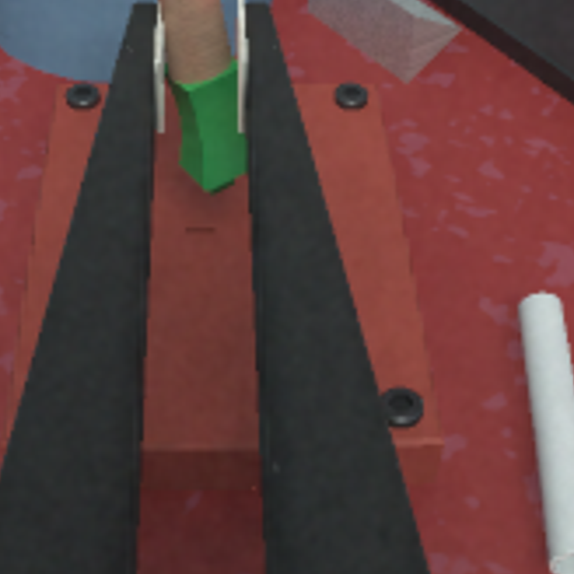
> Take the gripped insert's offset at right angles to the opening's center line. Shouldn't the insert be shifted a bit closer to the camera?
No

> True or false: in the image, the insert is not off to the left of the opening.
True

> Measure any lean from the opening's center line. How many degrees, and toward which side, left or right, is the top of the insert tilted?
8 degrees, left
